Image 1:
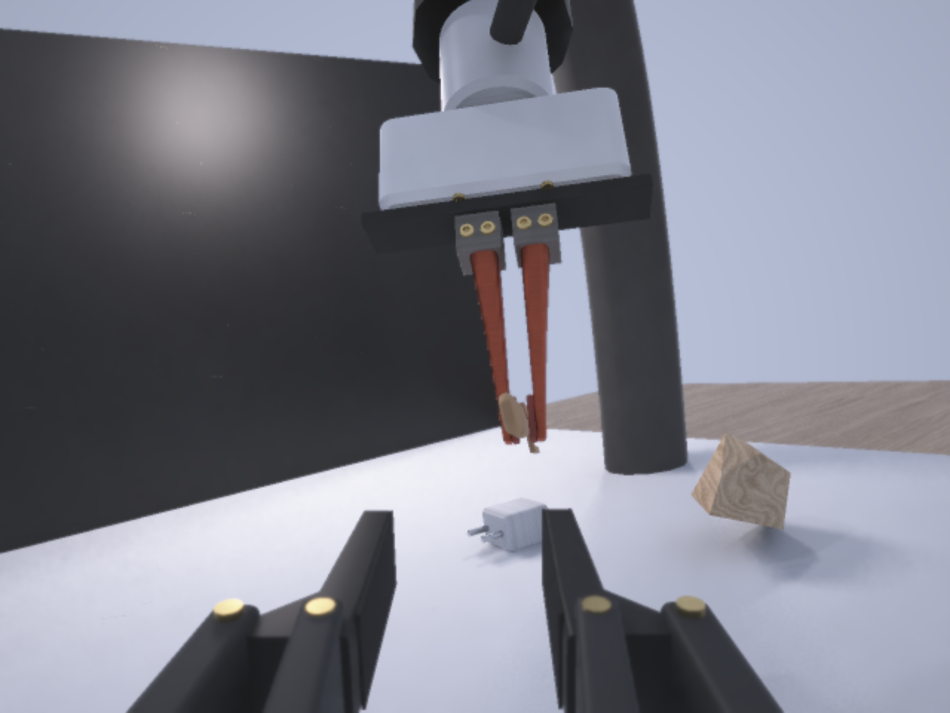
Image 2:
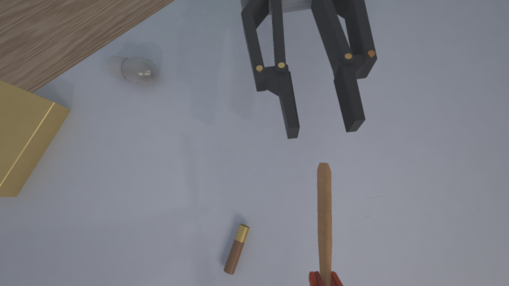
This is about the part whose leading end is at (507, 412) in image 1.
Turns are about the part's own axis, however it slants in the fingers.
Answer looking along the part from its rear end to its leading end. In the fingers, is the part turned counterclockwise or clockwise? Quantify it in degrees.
Clockwise, 8 degrees
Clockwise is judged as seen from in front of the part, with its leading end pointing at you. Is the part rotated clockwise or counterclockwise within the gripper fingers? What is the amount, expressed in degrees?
Counterclockwise, 8 degrees
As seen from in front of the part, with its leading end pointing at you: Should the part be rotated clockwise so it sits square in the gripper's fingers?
Yes
